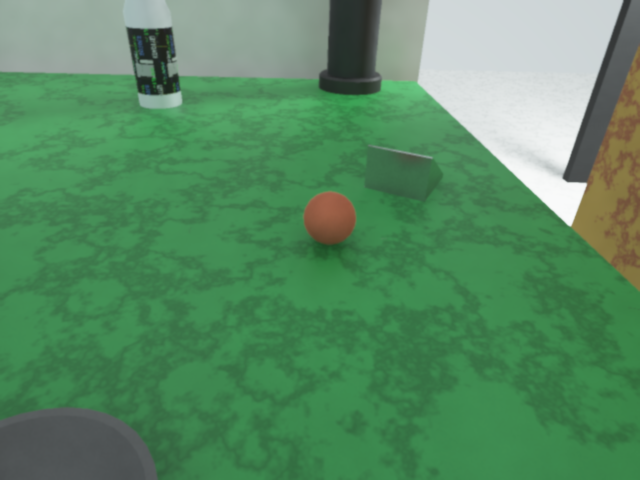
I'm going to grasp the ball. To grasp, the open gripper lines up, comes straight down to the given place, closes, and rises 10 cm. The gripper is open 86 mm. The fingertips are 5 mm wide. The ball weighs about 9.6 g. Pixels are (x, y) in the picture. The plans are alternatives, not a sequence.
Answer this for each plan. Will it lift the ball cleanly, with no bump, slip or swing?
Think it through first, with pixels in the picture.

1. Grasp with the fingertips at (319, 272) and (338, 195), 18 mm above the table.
Way in: clear.
The fingers overlap it by 14 mm from their tips.
Width at the pads: 30 mm
Once gripped, the pads press on it about 10° from head-on.
Weight: about 9.6 g
Center of mass: (329, 218), 2 mm horizontally from the middle of where it's gripped
The pads can hold that.
Answer: Yes.

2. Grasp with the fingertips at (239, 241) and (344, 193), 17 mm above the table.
Way in: clear.
The fingers overlap it by 10 mm from their tips.
They only catch its edge, so the first finger pushes it aside.
Answer: No.

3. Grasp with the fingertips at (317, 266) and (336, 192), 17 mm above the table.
Way in: clear.
The fingers overlap it by 14 mm from their tips.
Width at the pads: 30 mm
Once gripped, the pads press on it about 10° from head-on.
Weight: about 9.6 g
Center of mass: (329, 218), 1 mm horizontally from the middle of where it's gripped
The pads can hold that.
Answer: Yes.

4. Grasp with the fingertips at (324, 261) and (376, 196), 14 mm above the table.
Way in: clear.
The fingers overlap it by 11 mm from their tips.
They only catch its edge, so the first finger pushes it aside.
Answer: No.

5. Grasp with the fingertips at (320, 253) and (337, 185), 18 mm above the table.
Way in: clear.
The fingers overlap it by 13 mm from their tips.
Width at the pads: 30 mm
Once gripped, the pads press on it about 10° from head-on.
Weight: about 9.6 g
Center of mass: (329, 218), 1 mm horizontally from the middle of where it's gripped
The pads can hold that.
Answer: Yes.

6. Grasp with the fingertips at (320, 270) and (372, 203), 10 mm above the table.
Way in: clear.
The fingers overlap it by 16 mm from their tips.
They meet a corner or a slope.
That's too steep for friction to hold.
Answer: No.
